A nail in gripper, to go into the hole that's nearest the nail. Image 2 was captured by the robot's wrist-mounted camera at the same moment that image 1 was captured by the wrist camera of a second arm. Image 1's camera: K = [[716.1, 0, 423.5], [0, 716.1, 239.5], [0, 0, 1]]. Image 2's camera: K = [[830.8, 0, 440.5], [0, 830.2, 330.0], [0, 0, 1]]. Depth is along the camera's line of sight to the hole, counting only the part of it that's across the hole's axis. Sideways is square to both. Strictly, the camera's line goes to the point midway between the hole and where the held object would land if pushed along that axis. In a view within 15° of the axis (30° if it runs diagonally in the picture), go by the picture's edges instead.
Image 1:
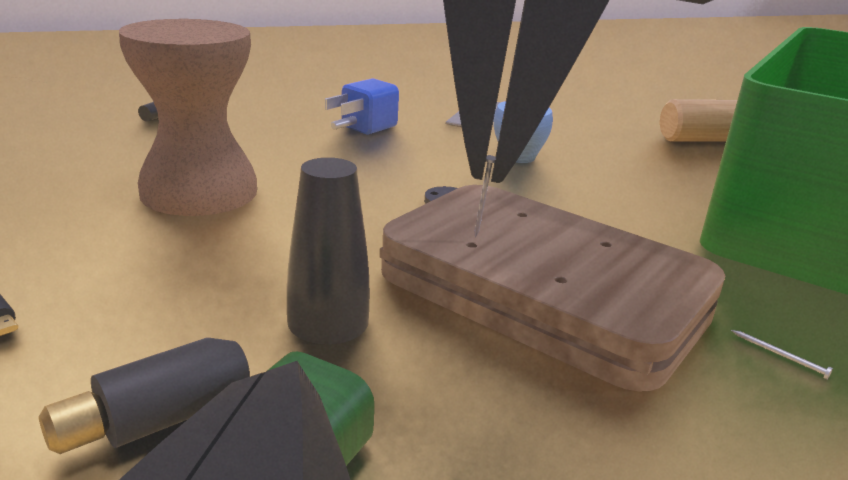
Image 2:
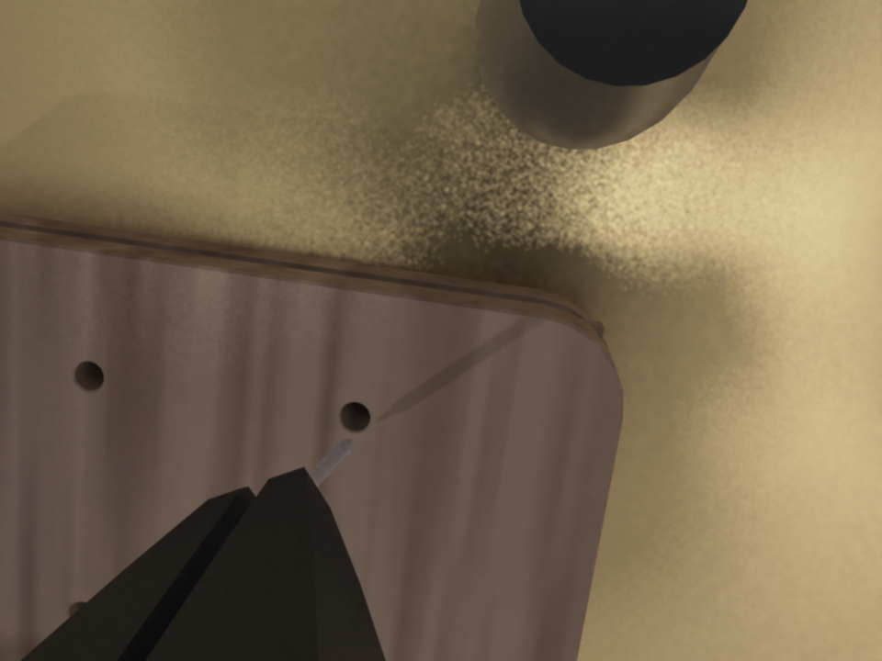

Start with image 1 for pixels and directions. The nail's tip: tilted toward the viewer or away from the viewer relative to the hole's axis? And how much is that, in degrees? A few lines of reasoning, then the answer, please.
Tip at (475, 237)
30 mm back along its center line: (489, 164)
If it were straight, that would be at (483, 160)
The difference has a component of 2.6 px toward the viewer
At about 1.02 px/mm, that's 2.6 / 1.02 = 2.5 mm
Its back end leans asin(2.5 / 30) = 5° that way, so its tip points away from the viewer
=> 5° away

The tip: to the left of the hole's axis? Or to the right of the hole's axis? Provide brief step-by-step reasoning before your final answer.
Tip at (475, 237), hole at (471, 244)
Gap along the axis ≈ 2.1 mm
Pushed straight in, it lands at (474, 242)
Its miss has a component of 2.8 px to the right
Scale that way ≈ 2.73 px/mm
Offset = 2.8 / 2.73 = 1.0 mm
=> right

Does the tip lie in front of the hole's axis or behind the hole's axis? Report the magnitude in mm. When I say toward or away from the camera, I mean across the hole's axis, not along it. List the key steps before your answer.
Image 1: tip at (475, 237), hole at (471, 244)
Image 2: tip at (351, 440), hole at (354, 417)
Let g be the gap along the axis, d the offset away from image 1's camera, and s the offset to the right in image 1
s ≈ 1.0 mm
In image 1 it looks 2.8 mm out along the axis: 0.89 g + 0.45 d = 2.8
In image 2 it looks 1.2 mm across the axis (right is positive): 0.81 d - 0.59 s = 1.2
Solving: g = 2.0 mm, d = 2.2 mm
=> 2.2 mm behind
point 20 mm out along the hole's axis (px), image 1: (477, 194)
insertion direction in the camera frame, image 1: [-0.07, 0.89, 0.45]
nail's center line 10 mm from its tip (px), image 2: (326, 465)
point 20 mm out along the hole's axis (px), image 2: (318, 478)
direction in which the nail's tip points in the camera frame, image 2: [0.19, -0.17, 0.97]
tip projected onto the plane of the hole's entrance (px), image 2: (354, 434)
